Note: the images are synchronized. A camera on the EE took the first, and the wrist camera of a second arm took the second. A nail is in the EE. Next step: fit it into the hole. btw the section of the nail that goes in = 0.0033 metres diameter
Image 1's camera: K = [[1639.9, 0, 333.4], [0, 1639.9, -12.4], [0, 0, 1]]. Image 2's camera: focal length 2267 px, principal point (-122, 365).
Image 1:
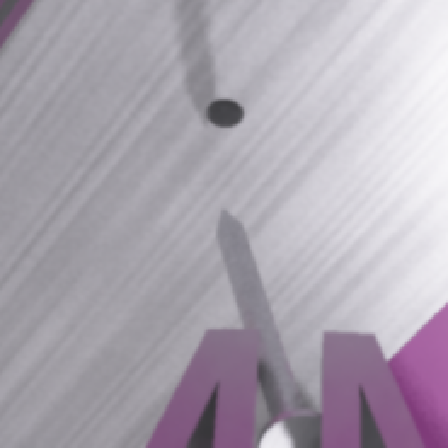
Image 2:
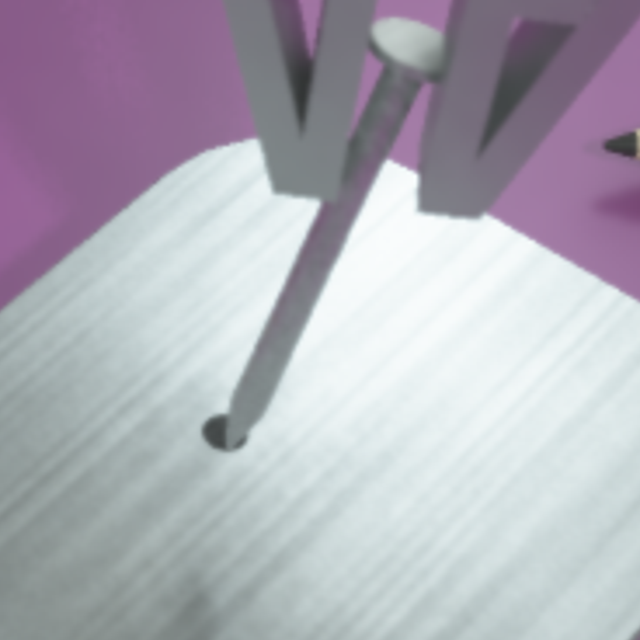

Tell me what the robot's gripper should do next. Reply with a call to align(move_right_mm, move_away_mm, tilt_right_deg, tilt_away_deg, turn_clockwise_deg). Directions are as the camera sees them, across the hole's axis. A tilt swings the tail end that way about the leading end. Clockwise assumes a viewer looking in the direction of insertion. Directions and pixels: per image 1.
align(-0.8, -8.0, -12, 13, 0)
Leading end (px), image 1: (223, 210)
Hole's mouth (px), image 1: (225, 113)
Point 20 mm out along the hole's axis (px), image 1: (213, 234)
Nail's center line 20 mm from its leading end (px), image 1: (254, 308)
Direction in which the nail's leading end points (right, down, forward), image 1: [-0.22, -0.39, 0.90]
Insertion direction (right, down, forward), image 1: [0.00, -0.57, 0.82]
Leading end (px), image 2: (227, 448)
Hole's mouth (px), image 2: (225, 432)
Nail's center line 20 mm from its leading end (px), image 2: (310, 272)
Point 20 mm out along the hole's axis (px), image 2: (249, 285)
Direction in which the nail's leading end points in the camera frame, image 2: [-0.24, 0.74, 0.63]
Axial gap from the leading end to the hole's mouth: 0.0076 m
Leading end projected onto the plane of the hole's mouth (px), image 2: (219, 501)
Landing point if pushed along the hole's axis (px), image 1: (227, 166)

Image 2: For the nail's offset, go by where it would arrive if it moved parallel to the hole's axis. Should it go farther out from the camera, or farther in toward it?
Farther out from the camera, 8.0 mm.

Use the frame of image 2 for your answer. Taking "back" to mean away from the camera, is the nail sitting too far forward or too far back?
too far forward
